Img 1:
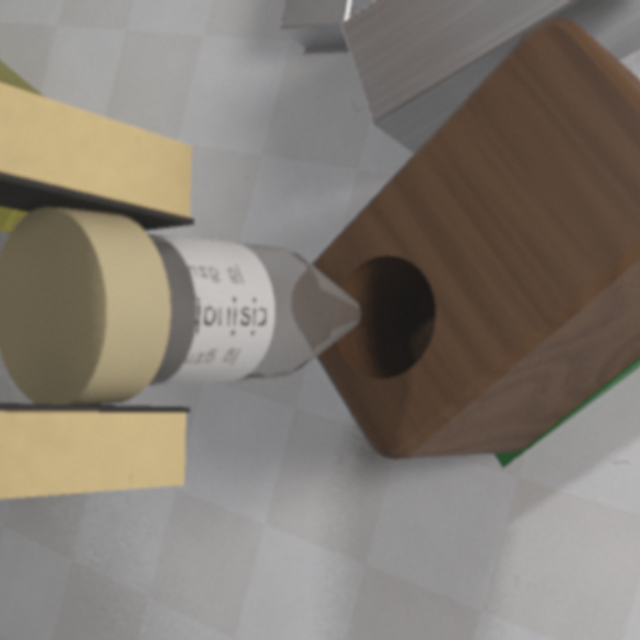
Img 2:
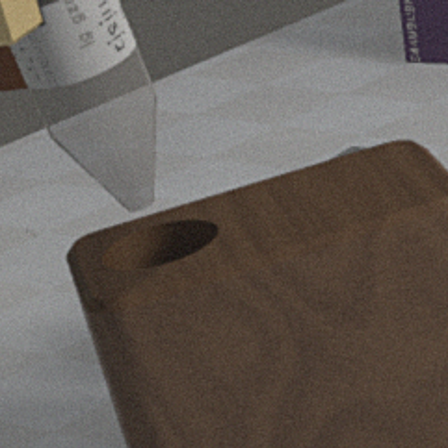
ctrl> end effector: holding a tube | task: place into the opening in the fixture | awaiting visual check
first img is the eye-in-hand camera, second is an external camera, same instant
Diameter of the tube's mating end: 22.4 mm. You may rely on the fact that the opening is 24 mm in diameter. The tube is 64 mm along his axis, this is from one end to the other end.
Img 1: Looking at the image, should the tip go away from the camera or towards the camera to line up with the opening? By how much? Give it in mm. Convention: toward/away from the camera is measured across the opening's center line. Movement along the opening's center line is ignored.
Towards, 2 mm
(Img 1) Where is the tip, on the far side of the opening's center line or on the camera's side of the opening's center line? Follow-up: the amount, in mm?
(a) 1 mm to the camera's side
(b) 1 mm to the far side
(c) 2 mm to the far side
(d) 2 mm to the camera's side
c
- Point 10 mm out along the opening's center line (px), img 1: (352, 312)
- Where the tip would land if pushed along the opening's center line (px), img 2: (153, 244)
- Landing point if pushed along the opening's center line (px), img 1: (375, 317)
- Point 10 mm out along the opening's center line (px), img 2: (146, 198)
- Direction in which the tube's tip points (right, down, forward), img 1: [0.63, -0.07, 0.77]
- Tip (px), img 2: (140, 204)
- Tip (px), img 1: (349, 313)
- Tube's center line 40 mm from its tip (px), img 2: (64, 23)
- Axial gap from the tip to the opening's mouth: 9 mm
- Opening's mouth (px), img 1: (382, 317)
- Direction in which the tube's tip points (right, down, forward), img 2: [0.29, 0.83, 0.48]
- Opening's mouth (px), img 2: (160, 244)
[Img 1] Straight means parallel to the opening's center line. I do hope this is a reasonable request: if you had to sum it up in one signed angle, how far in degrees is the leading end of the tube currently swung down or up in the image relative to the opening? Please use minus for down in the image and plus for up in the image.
+5°
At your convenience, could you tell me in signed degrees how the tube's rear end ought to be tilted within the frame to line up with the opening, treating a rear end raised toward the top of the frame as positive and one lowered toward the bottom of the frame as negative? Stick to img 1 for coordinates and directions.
+5°
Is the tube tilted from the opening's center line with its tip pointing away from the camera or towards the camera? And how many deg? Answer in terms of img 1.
Towards, 3°
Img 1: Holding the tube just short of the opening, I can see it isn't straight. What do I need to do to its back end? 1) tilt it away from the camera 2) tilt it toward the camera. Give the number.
2
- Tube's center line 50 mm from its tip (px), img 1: (132, 310)
